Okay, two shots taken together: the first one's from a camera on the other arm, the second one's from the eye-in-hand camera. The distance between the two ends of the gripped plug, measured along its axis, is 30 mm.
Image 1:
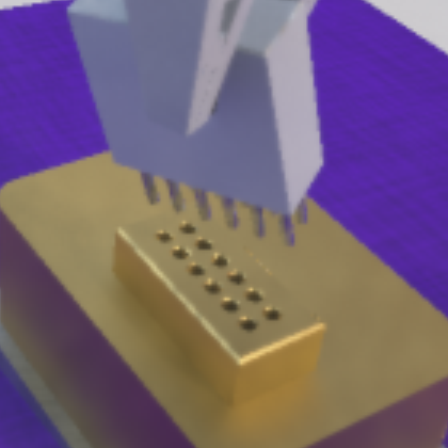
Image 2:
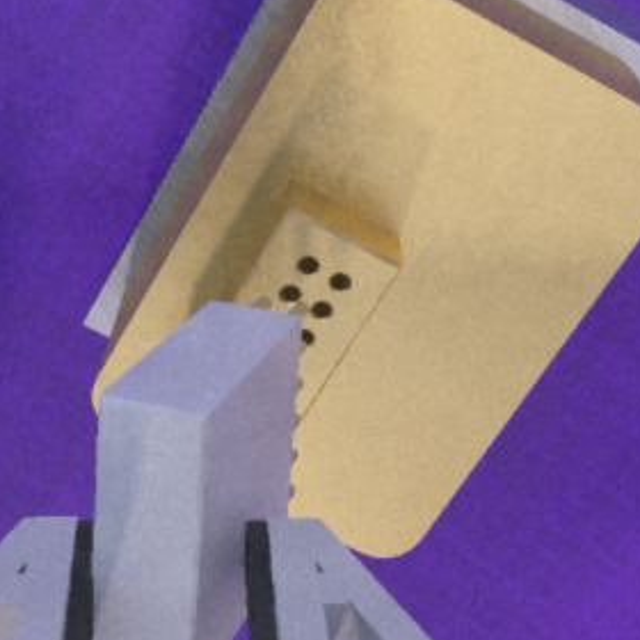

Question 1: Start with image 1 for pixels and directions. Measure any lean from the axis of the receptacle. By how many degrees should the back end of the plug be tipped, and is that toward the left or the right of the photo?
13°, toward the right.
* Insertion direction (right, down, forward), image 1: [-0.09, 0.79, 0.60]
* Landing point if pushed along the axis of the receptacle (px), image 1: (216, 273)
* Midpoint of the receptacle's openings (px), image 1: (216, 273)
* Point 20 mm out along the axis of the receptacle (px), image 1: (236, 137)
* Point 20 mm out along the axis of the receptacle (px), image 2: (272, 460)
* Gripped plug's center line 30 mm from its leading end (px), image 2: (145, 552)
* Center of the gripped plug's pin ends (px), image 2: (276, 397)
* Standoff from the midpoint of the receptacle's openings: 10 mm
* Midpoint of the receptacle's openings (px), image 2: (279, 344)
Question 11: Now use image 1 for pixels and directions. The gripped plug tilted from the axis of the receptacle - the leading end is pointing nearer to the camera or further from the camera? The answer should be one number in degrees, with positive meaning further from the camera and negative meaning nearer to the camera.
12
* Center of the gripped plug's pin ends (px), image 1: (226, 209)
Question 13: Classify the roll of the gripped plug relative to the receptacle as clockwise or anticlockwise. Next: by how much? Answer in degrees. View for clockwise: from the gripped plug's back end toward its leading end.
Anticlockwise, 27°
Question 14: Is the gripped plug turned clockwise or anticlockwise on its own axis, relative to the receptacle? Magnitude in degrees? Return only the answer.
Anticlockwise, 27°
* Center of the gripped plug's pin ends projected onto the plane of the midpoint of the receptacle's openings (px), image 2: (279, 344)
